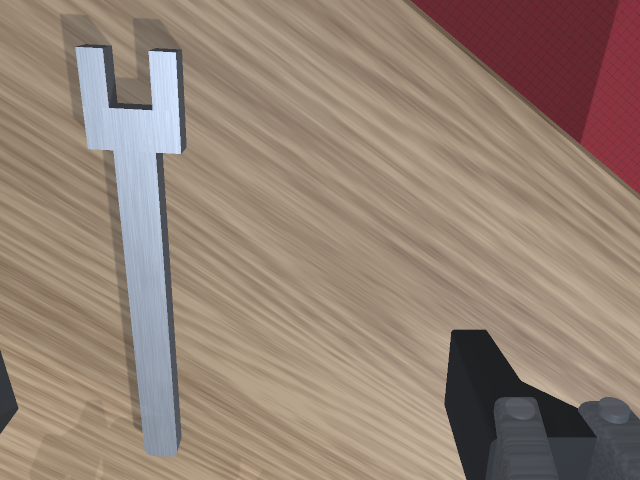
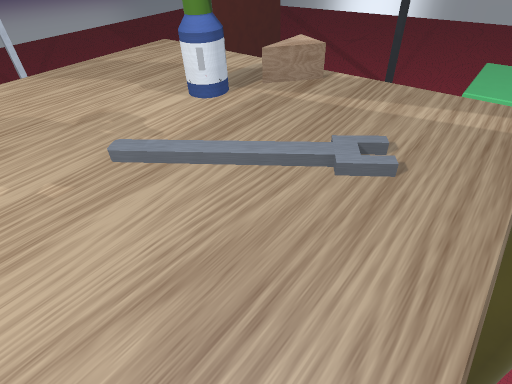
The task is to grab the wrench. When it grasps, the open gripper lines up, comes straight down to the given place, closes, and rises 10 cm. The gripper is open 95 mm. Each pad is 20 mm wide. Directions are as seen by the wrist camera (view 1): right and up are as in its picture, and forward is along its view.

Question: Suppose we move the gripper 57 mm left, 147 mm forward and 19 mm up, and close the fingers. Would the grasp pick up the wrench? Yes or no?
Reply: Yes

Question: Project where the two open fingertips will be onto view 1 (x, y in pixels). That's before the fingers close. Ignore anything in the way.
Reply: (59, 260) and (257, 258)
